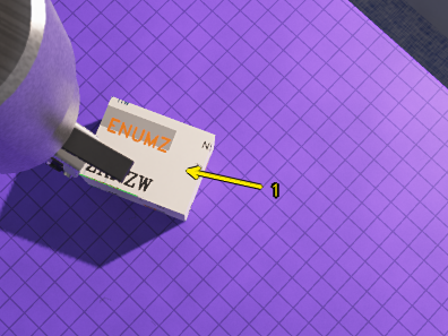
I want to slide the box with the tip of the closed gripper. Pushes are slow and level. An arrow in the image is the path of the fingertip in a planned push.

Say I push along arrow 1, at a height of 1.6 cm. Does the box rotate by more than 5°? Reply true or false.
false
